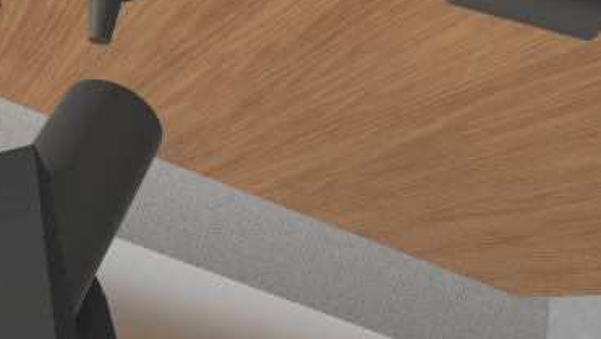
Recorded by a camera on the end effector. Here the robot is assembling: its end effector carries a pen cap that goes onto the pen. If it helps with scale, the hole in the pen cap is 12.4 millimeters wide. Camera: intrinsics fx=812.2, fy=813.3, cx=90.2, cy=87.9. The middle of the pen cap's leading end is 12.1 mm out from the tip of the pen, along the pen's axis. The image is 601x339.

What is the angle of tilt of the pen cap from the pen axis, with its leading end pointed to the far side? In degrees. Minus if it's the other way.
28
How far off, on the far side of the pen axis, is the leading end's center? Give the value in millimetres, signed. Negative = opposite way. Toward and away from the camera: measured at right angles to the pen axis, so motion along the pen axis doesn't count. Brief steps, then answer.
Leading end at x=112, y=120, pen at x=99, y=40
Gap along the axis ≈ 12.1 mm
Pushed straight on, it lands at x=122, y=38
Its miss has a component of 5.1 px to the near side
Scale that way ≈ 2.27 px/mm
Offset = 5.1 / 2.27 = 2.2 mm
Answer: -2.2
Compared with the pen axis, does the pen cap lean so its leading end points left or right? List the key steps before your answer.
Leading end at x=112, y=120
10 mm back along its center line: x=83, y=170
If it were straight, that would be at x=102, y=190
The difference has a component of 22.3 px left
At about 7.45 px/mm, that's 22.3 / 7.45 = 3.0 mm
Its tail end leans asin(3.0 / 10) = 17° that way, so its leading end points right
Answer: Right
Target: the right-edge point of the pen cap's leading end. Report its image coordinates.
x=162, y=139
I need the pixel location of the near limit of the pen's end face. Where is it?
x=99, y=37
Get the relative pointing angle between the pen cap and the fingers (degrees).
25°
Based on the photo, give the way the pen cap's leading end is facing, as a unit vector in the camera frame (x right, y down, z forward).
[0.40, -0.64, 0.66]
